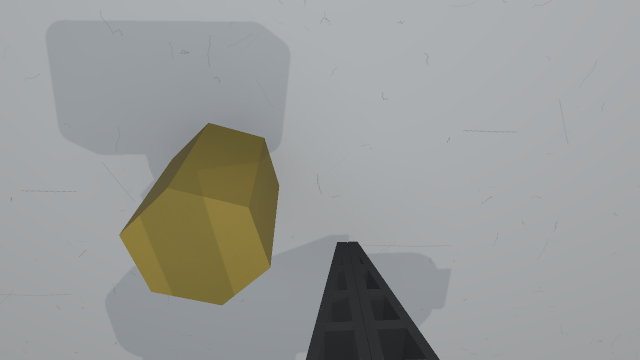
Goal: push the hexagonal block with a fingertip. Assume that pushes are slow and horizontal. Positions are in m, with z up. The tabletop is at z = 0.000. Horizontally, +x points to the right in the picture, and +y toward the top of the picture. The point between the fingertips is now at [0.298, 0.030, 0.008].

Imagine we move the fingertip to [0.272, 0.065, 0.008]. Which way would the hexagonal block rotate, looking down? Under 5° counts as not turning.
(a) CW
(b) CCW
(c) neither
b

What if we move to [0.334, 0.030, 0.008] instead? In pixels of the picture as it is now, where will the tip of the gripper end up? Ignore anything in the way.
[443, 247]

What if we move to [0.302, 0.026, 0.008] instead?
[357, 258]
